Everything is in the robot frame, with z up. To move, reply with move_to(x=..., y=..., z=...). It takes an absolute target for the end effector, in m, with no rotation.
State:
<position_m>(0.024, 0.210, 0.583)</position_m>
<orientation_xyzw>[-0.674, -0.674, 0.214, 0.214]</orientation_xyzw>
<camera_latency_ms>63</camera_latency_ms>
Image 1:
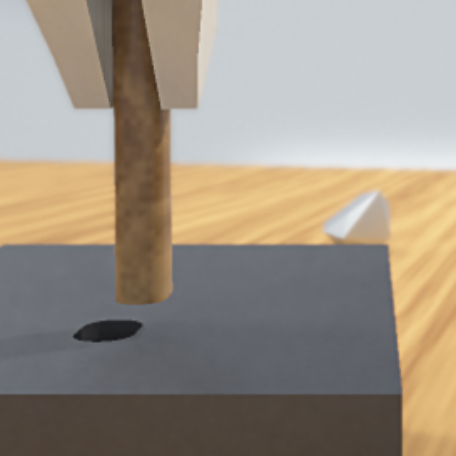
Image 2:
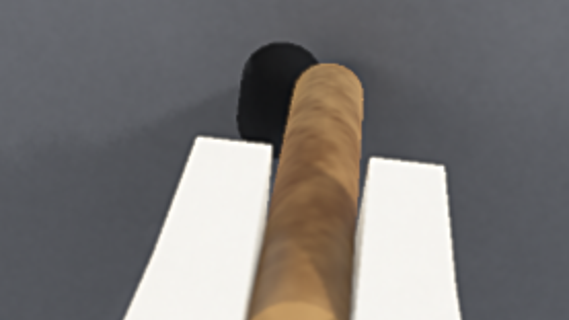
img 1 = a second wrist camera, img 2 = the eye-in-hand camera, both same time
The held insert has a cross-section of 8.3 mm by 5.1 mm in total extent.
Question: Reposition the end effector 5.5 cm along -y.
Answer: move_to(x=0.024, y=0.155, z=0.583)
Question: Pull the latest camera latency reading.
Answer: 63 ms
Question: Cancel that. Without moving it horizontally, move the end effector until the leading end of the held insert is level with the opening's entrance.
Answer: move_to(x=0.024, y=0.210, z=0.580)
